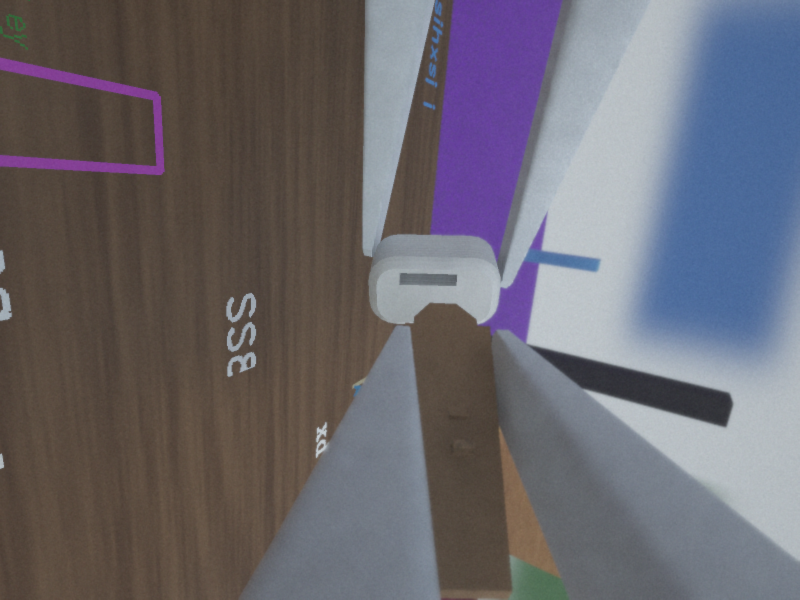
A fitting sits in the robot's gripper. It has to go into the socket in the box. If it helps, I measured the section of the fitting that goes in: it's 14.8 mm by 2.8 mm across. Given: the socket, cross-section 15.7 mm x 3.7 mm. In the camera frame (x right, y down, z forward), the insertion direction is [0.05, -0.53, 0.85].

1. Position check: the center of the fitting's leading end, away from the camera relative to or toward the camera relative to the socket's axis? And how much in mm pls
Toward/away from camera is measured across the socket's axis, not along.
0.4 mm away
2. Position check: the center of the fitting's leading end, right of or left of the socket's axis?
Right
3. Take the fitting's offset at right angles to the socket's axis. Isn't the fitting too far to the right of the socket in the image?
Yes
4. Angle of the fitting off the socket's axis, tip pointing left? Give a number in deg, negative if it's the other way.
3
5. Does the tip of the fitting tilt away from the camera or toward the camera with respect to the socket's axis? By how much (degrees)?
8 degrees toward
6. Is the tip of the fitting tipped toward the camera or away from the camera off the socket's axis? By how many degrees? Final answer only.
8 degrees toward
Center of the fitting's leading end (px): [442, 305]
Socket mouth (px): [427, 279]
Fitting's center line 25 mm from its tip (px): [451, 383]
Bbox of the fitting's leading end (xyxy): [429, 302, 456, 307]
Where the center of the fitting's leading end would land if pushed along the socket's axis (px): [441, 280]
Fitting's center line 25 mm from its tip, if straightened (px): [445, 371]
